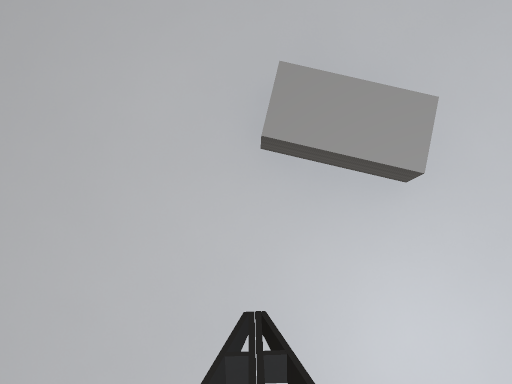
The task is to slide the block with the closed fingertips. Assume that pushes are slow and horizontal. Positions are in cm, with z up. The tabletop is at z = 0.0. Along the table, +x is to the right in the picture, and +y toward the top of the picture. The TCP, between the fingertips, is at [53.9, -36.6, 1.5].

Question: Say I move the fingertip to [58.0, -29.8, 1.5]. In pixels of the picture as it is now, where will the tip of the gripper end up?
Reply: [366, 130]

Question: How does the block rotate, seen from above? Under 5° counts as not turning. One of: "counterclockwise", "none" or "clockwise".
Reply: counterclockwise

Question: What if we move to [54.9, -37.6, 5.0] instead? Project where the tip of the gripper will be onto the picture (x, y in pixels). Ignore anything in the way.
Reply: [291, 377]
